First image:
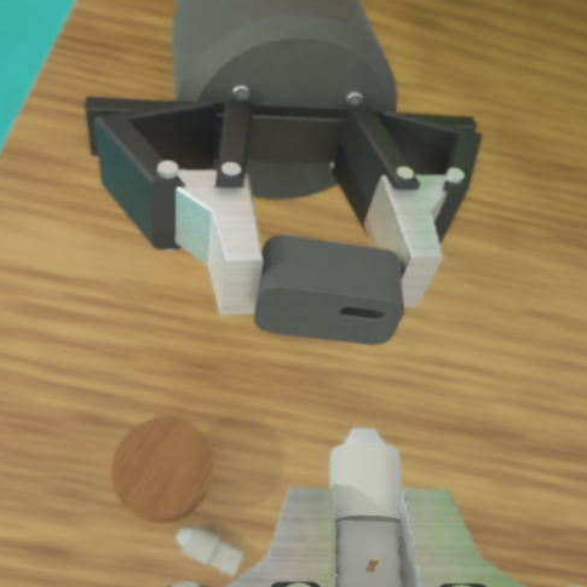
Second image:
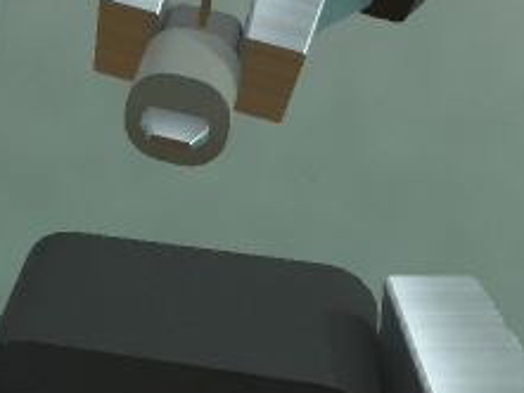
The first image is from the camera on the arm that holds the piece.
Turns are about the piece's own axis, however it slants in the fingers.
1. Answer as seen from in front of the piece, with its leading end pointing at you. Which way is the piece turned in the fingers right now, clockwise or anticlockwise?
Anticlockwise
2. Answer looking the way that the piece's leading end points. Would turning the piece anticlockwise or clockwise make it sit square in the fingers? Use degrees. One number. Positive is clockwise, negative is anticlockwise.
-3
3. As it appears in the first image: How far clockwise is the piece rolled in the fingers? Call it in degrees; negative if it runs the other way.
3
